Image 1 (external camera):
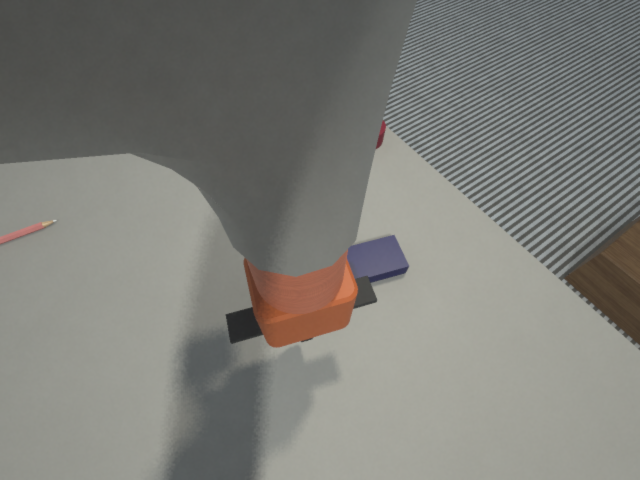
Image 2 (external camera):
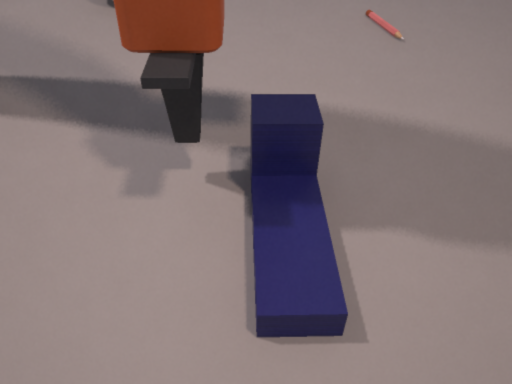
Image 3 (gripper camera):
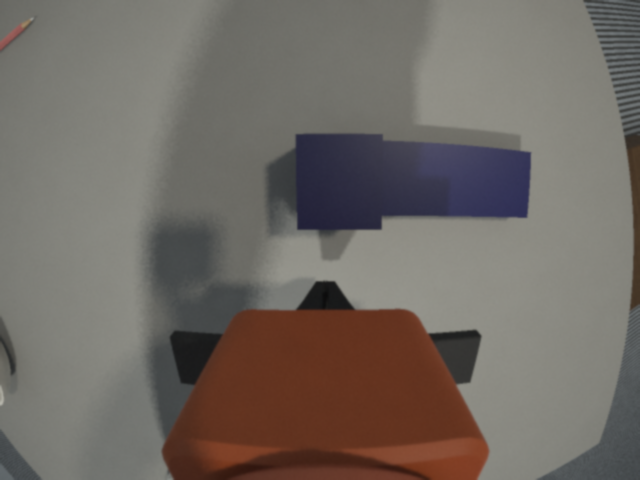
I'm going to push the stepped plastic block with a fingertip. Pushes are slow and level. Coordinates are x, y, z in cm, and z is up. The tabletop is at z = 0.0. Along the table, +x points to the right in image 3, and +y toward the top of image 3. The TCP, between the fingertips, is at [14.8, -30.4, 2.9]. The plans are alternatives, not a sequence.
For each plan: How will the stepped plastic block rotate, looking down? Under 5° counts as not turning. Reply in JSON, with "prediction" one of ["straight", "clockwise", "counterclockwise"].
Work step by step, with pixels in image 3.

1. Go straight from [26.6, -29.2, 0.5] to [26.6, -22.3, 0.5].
Center of mass: [397, 178]
Path: [505, 257] to [513, 151]
Looking along the push, its line passes 8.1 cm right of the center of mass.
Pushing on the right turns it counterclockwise.
Answer: {"prediction": "counterclockwise"}

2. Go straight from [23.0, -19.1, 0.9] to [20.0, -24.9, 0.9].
Center of mass: [397, 178]
Path: [467, 93] to [418, 188]
Looking along the push, its line passes 1.6 cm left of the center of mass.
Pushing on the left turns it clockwise.
Answer: {"prediction": "clockwise"}
